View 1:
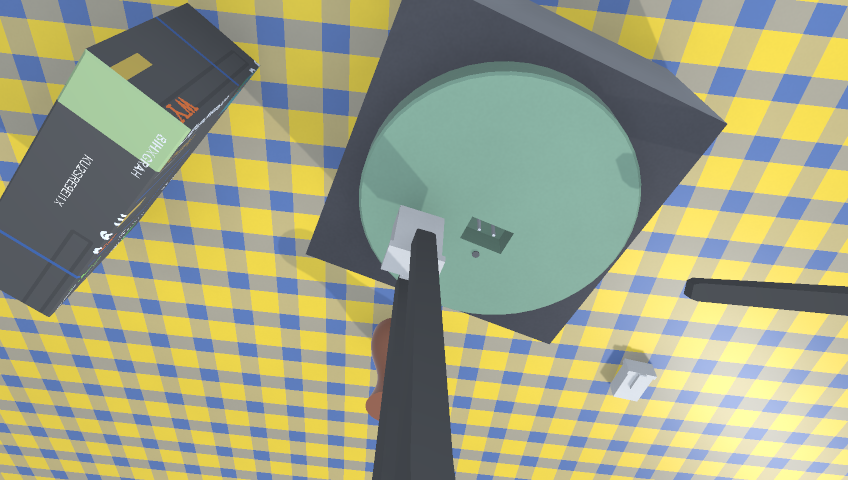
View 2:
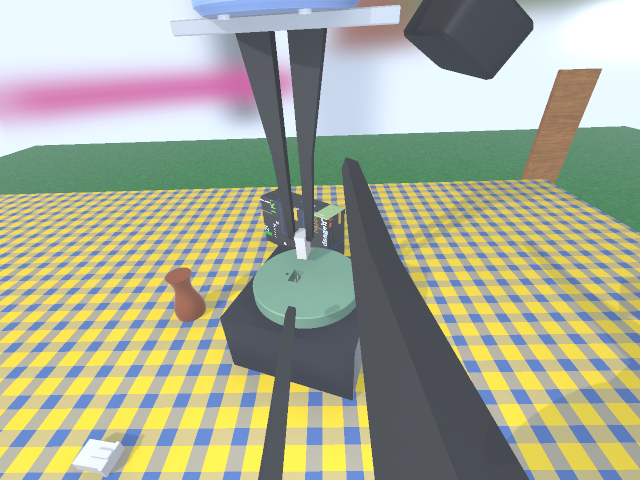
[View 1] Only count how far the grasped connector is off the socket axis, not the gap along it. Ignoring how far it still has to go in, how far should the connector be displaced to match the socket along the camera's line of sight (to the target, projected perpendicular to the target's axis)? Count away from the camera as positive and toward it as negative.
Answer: +6.5 mm
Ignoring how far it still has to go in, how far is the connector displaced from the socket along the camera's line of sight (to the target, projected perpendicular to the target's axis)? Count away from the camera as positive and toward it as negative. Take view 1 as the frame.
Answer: -6.5 mm
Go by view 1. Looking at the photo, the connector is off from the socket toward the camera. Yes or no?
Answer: Yes
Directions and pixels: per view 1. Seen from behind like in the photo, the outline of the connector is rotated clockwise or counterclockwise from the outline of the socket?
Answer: counterclockwise
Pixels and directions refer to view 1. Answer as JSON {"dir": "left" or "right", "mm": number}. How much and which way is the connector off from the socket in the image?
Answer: {"dir": "left", "mm": 17.4}
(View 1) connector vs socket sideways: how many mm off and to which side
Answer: 17.4 mm, left
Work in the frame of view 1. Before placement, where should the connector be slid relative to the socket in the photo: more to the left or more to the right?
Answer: It should be slid more to the right.
